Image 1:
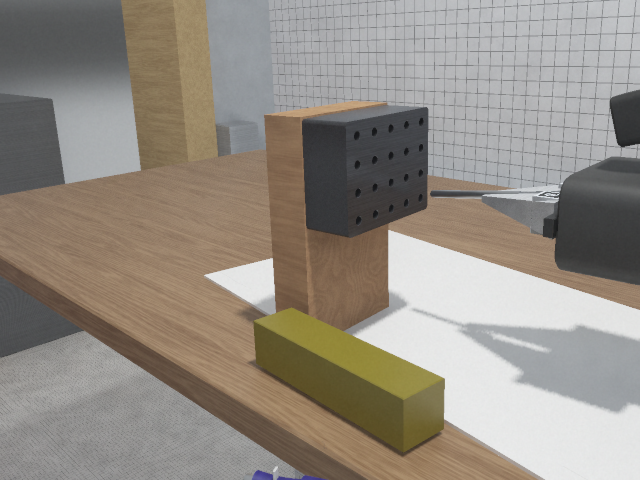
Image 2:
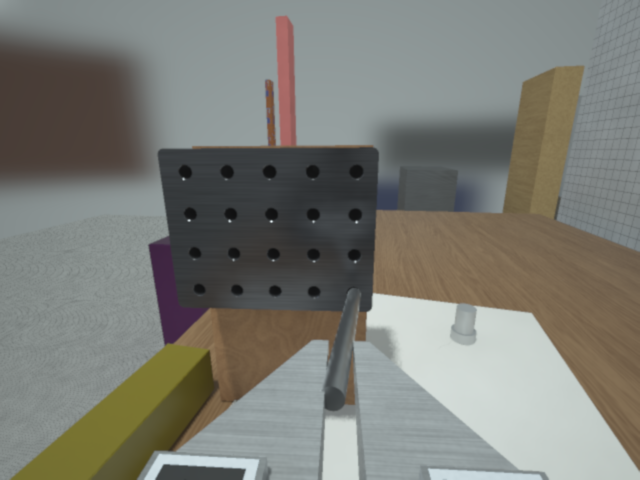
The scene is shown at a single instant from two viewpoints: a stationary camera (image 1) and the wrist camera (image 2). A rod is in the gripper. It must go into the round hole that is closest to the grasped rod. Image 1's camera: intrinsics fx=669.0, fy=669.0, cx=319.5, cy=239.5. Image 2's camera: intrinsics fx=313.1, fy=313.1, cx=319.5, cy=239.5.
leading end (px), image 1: [431, 193]
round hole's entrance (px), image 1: [420, 198]
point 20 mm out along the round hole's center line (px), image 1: [444, 201]
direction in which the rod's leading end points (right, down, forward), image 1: [-0.66, -0.07, 0.75]
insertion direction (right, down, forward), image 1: [-0.75, -0.17, 0.64]
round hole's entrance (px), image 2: [353, 293]
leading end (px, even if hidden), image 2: [354, 292]
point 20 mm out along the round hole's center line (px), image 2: [355, 314]
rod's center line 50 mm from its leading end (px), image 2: [343, 346]
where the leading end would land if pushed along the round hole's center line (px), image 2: [354, 284]
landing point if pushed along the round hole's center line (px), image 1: [421, 192]
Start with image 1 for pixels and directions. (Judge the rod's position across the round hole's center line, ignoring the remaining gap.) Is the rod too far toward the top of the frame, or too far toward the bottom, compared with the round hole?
Too far toward the top
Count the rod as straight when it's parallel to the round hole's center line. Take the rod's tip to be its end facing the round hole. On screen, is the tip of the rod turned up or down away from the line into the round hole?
down
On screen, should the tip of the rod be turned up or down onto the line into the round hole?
up
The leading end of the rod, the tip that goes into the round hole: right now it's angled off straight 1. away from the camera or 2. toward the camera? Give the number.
1
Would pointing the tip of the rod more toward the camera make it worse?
No
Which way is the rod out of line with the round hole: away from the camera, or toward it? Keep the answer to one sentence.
It is out of line toward the camera.
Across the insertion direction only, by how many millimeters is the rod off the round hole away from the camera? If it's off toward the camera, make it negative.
-1 mm
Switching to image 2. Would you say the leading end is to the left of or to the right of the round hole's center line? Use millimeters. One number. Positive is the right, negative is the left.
1
